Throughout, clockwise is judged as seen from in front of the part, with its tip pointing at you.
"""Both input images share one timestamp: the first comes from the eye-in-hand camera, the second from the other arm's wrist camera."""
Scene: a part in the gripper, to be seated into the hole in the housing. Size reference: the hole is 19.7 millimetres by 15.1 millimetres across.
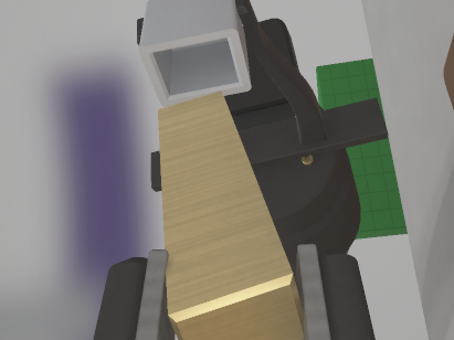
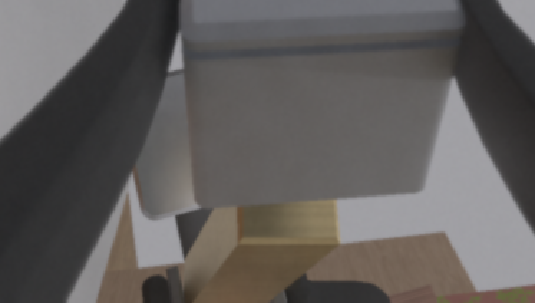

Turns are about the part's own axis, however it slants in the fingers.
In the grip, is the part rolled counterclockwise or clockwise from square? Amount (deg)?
12° clockwise
